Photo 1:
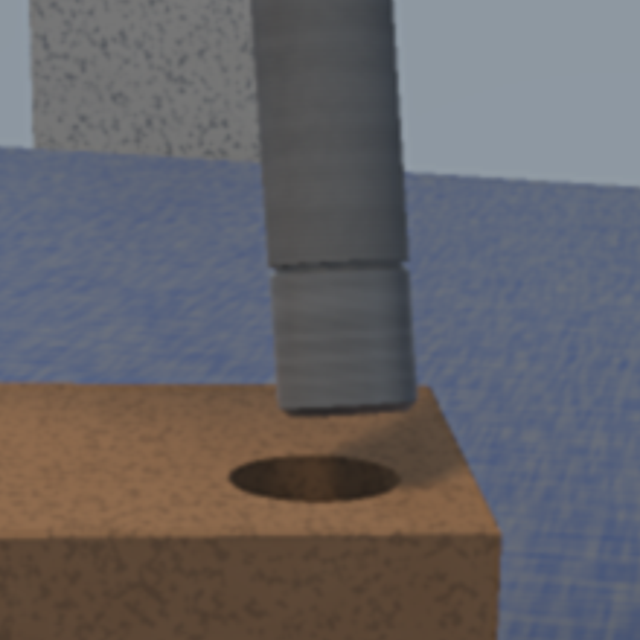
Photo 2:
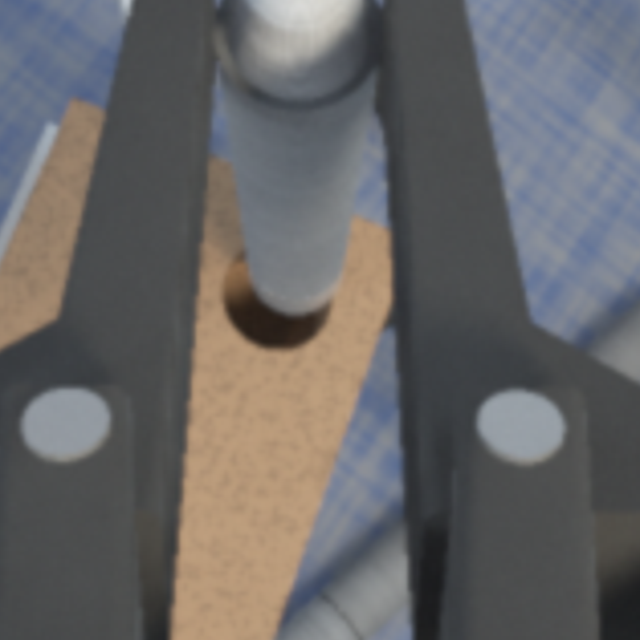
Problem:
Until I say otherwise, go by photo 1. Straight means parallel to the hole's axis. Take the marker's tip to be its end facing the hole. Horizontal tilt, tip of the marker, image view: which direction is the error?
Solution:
Right
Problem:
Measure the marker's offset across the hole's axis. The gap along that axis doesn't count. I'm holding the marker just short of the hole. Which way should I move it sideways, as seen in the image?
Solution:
Left.
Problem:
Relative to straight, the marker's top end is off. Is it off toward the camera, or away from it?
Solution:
away
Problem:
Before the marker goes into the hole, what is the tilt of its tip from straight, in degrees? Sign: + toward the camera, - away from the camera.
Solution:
+12.5°
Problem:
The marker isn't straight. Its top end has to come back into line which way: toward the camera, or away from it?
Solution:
toward
